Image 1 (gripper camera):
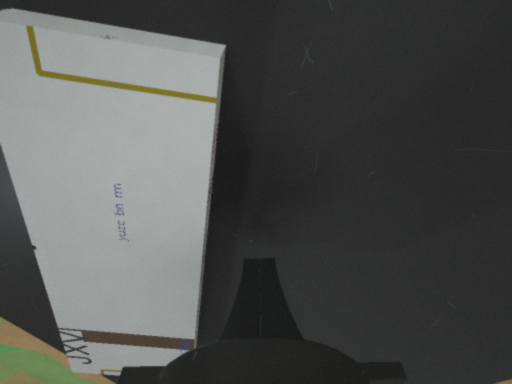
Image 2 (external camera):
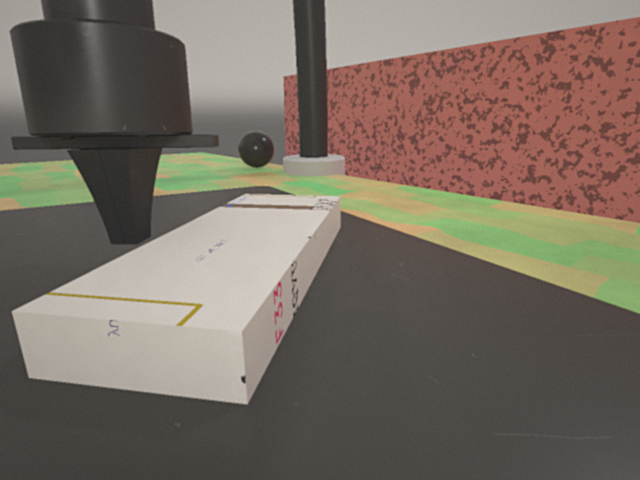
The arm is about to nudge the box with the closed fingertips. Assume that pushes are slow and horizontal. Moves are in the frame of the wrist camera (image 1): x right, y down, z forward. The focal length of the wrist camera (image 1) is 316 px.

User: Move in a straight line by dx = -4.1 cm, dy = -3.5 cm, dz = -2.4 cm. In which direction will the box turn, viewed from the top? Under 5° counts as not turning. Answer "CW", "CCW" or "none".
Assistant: CCW

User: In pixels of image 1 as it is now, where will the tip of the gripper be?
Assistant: (156, 192)

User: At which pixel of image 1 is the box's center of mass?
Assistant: (128, 251)
